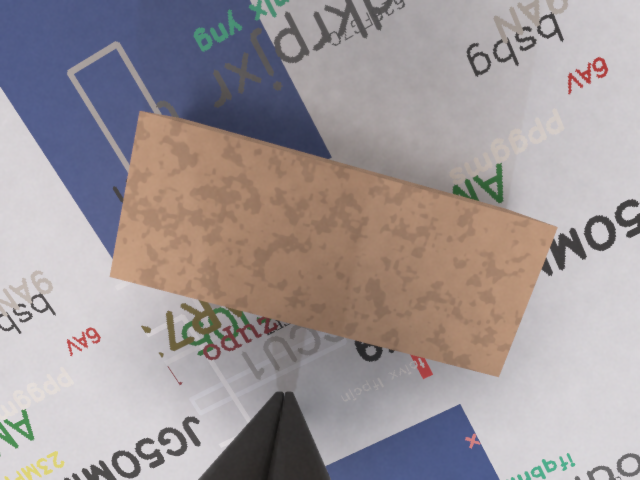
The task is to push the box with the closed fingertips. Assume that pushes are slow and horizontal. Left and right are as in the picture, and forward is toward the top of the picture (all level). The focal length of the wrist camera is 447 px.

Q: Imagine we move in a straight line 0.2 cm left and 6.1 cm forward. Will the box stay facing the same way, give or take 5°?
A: No

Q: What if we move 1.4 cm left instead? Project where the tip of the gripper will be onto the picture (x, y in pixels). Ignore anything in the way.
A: (239, 411)

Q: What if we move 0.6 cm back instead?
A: (285, 429)

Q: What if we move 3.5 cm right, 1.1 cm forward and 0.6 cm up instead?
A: (405, 386)

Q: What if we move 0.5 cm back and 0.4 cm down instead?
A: (286, 418)
